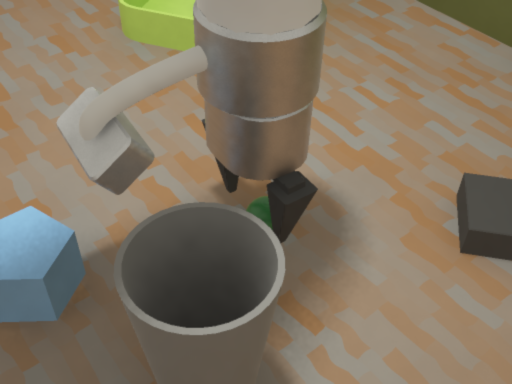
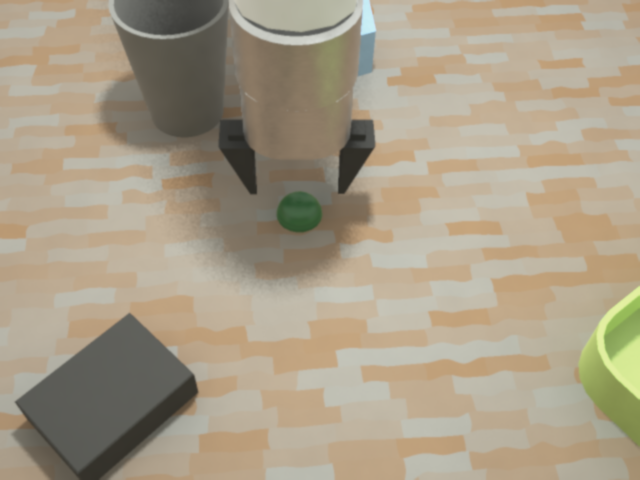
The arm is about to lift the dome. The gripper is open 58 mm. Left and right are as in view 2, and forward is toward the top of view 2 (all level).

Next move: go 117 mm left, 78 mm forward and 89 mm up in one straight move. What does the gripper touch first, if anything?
The cup
